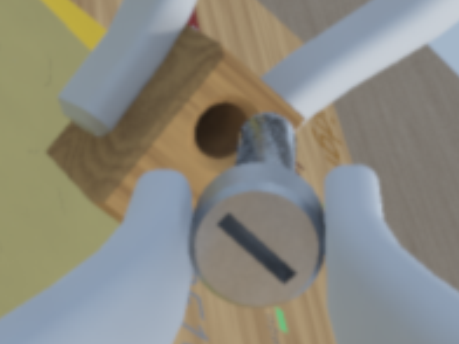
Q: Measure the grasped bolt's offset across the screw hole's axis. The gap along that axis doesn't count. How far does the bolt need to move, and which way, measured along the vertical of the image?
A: 4.0 mm toward the bottom
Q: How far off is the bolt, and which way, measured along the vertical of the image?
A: 4.0 mm toward the top
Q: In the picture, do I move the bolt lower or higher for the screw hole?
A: Move it lower in the picture.
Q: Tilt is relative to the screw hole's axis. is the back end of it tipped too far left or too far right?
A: left
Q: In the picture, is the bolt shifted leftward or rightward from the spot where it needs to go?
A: It's shifted rightward.
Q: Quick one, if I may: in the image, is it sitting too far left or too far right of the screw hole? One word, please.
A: right
